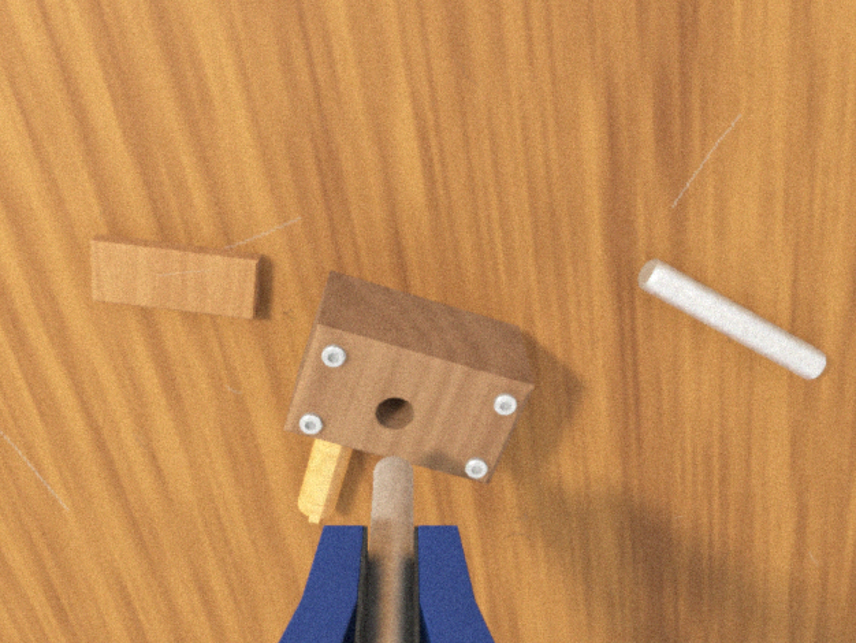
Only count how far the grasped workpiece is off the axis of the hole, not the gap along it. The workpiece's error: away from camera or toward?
Away from the camera.
